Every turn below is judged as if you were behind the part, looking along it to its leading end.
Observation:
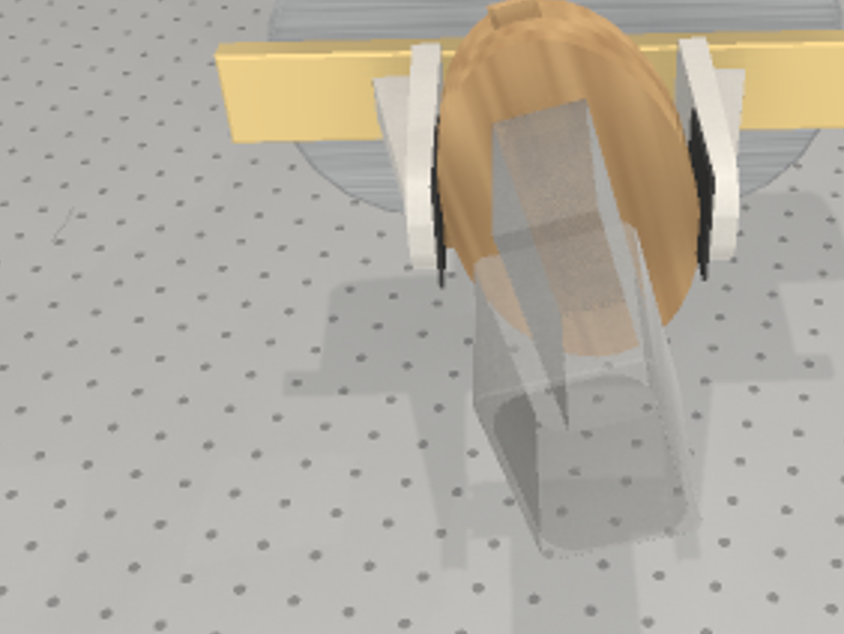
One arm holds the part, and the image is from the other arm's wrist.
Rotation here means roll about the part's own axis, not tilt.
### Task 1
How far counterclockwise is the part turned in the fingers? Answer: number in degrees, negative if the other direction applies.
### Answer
-15.0

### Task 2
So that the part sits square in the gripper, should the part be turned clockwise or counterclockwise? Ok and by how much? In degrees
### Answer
Counterclockwise, 15.0°
